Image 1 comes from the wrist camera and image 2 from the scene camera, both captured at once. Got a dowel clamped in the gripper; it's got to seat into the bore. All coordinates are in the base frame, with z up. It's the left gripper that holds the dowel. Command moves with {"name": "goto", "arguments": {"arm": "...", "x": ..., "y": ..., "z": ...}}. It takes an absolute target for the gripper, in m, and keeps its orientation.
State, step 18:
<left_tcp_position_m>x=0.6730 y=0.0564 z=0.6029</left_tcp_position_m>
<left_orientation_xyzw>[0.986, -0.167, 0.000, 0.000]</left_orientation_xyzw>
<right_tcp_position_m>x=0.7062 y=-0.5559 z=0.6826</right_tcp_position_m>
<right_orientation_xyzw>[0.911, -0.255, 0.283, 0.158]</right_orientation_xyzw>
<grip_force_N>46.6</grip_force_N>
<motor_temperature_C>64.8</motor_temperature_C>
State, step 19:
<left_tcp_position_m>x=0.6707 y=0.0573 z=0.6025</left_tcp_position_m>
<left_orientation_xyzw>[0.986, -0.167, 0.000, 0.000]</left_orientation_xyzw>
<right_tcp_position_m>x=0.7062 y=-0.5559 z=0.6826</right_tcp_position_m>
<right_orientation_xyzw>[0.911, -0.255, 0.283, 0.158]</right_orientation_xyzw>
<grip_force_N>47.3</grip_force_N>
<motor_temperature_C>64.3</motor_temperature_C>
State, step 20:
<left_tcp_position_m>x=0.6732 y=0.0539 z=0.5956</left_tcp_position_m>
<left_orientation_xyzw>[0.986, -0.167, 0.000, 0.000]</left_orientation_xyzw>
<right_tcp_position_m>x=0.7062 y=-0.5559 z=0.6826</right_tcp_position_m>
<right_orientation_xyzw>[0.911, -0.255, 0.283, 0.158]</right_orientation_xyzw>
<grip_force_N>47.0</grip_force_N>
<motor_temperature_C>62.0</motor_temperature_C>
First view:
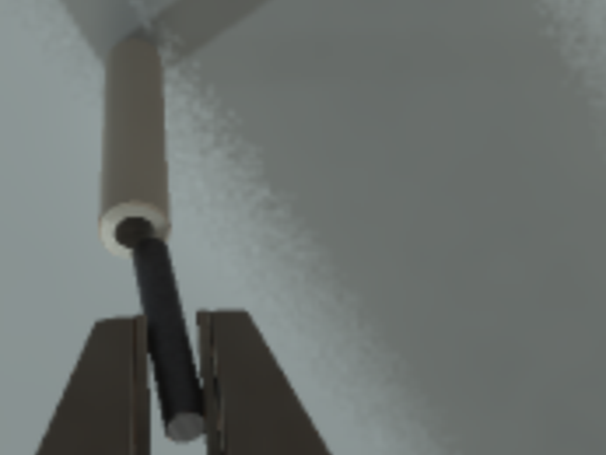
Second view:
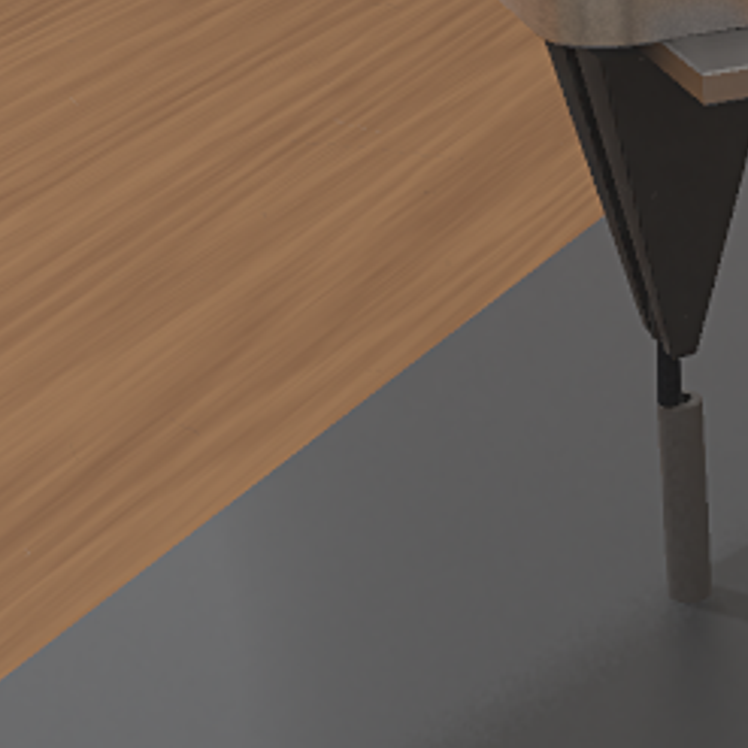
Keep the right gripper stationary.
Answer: {"name": "goto", "arguments": {"arm": "right", "x": 0.7062, "y": -0.5559, "z": 0.6826}}

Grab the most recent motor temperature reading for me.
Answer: 62.0 C
